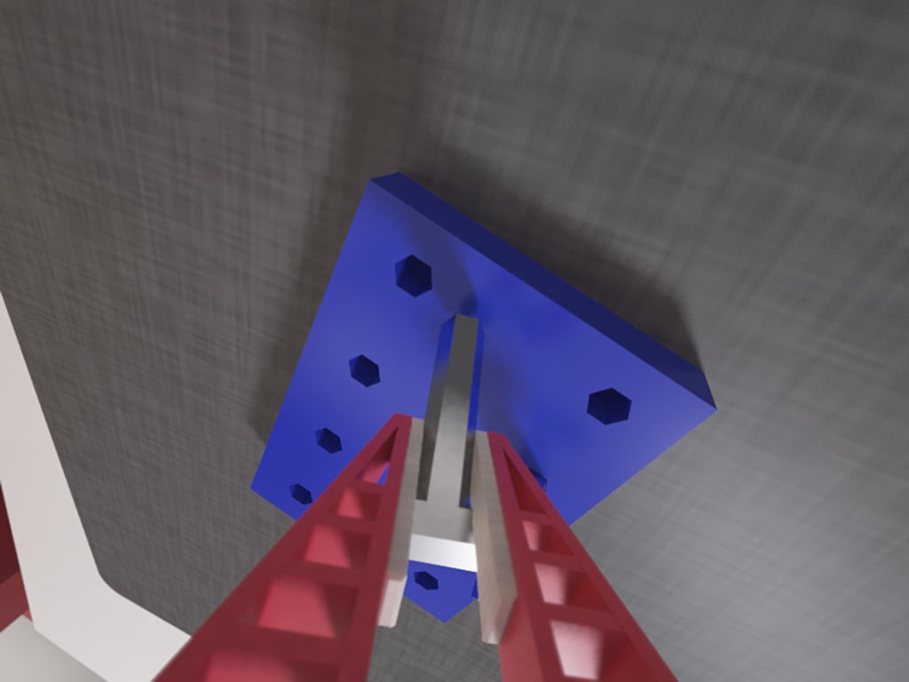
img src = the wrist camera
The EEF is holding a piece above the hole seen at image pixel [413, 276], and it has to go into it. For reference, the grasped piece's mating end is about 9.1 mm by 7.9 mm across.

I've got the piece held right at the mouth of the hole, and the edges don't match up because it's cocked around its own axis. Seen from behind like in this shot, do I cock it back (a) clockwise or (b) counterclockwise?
a
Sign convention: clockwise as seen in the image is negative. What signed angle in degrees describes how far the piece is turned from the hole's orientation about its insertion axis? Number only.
13
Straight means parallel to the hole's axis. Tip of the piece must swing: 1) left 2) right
2
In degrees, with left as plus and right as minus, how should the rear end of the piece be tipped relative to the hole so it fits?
+11°
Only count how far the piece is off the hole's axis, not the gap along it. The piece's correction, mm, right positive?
-12.6 mm
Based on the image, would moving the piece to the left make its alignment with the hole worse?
No
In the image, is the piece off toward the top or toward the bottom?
Bottom
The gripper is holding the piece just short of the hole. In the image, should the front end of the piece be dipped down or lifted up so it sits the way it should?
down
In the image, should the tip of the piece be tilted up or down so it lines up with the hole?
down
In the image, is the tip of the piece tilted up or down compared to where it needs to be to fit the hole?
up
